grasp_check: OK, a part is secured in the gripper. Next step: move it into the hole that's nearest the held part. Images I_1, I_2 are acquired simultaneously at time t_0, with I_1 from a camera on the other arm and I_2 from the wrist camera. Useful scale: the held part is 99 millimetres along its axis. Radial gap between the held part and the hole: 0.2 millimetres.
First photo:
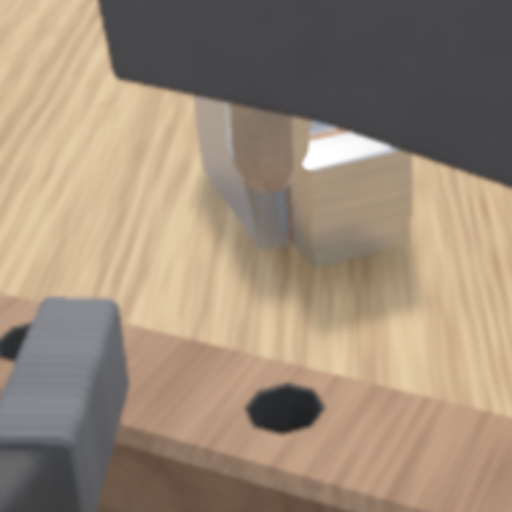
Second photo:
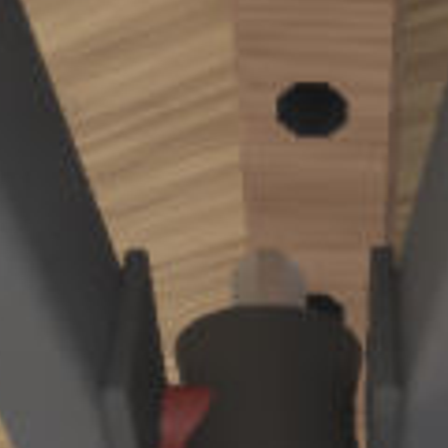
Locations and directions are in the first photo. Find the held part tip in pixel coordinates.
x=269, y=179

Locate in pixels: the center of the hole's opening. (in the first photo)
x=284, y=408

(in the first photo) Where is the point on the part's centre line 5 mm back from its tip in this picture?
x=268, y=144

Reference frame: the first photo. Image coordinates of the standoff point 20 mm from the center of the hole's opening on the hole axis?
x=274, y=288

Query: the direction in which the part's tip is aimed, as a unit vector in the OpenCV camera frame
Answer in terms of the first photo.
[-0.01, 0.69, 0.72]

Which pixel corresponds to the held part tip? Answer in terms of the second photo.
x=266, y=264

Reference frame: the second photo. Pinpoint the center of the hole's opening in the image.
x=312, y=110

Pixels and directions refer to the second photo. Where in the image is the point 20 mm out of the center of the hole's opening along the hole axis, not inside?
x=302, y=193

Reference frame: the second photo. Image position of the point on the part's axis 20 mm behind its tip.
x=269, y=363

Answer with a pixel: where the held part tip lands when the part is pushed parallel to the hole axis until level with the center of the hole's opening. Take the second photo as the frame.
x=287, y=116

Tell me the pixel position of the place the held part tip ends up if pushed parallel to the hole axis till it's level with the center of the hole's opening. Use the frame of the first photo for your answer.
x=287, y=390

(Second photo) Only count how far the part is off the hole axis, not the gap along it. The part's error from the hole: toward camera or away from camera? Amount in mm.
Away from camera, 1.8 mm.

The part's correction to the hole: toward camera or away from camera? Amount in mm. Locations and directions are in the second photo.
Toward camera, 1.8 mm.

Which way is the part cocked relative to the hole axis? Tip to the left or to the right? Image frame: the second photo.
left

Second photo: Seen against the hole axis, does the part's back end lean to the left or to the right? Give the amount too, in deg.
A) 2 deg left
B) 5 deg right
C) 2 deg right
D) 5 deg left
B

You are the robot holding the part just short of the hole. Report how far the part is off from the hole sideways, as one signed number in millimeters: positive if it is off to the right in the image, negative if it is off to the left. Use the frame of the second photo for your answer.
-3.5 mm

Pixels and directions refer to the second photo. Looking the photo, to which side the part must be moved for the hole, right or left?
Right

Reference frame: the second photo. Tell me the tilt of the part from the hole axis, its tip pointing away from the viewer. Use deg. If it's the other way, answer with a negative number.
+7
